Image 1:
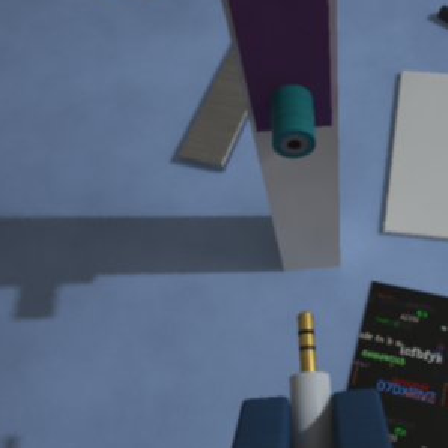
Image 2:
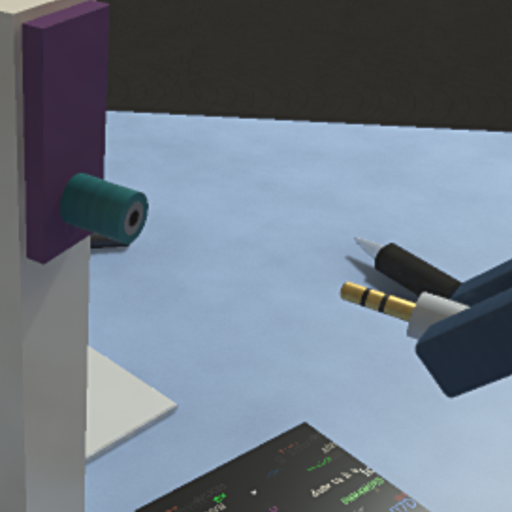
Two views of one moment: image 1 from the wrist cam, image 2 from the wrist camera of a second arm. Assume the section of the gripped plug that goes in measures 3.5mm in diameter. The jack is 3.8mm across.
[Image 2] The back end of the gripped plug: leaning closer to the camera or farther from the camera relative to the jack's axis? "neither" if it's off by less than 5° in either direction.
neither

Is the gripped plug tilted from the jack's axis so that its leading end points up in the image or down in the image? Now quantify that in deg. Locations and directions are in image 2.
0°

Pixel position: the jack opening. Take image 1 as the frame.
[294, 144]

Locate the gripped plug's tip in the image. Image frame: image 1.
[304, 313]

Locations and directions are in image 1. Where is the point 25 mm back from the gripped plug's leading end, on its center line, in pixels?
[312, 432]

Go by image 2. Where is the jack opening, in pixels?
[133, 218]

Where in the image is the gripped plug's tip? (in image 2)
[342, 289]

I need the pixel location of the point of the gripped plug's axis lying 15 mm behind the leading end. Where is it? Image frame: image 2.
[421, 316]

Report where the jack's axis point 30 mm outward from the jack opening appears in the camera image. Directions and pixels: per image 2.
[263, 262]

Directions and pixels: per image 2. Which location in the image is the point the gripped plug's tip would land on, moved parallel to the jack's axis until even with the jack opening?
[133, 218]

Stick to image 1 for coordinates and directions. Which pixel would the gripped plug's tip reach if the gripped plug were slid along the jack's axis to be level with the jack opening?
[294, 144]
